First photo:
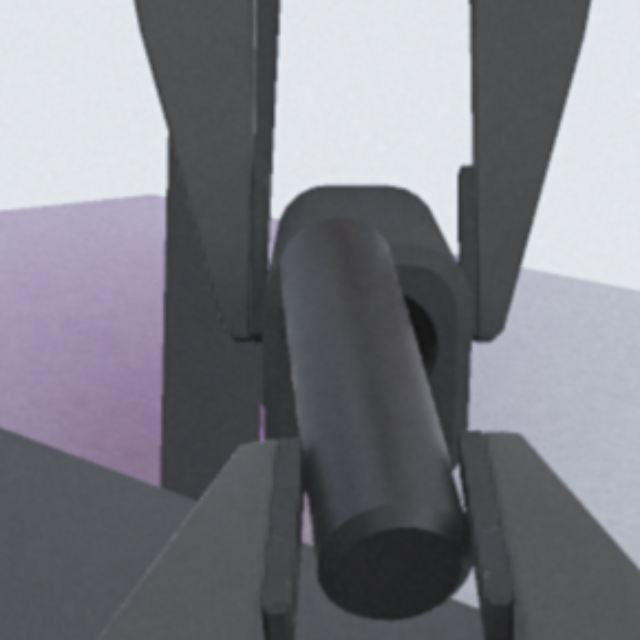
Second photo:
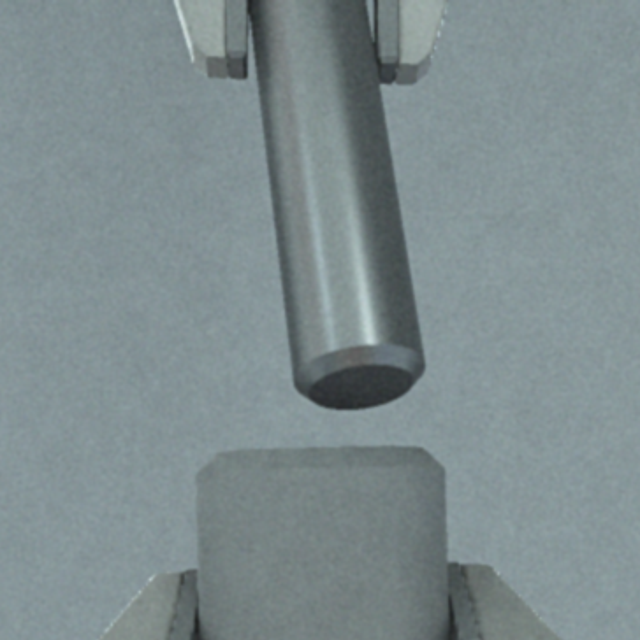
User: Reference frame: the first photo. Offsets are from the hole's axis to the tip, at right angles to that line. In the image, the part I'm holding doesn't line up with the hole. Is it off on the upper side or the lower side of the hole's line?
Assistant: upper
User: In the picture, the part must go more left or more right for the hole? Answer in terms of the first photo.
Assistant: More right
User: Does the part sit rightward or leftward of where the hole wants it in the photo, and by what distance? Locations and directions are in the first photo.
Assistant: Leftward, 5.5 mm
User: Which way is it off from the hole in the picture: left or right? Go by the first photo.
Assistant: Left
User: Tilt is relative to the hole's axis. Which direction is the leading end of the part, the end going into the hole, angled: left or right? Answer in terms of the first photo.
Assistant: left
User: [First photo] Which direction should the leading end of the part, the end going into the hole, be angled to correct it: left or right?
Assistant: right
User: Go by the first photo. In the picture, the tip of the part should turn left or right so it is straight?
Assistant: right
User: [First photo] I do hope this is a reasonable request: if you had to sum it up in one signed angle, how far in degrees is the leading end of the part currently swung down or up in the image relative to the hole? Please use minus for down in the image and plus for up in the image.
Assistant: +16.8°
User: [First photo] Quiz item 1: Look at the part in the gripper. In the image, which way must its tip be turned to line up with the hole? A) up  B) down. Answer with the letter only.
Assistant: B
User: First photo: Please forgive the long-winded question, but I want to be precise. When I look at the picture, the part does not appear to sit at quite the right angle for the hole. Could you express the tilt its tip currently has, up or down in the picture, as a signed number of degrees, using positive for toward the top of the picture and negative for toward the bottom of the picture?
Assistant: +16.8°
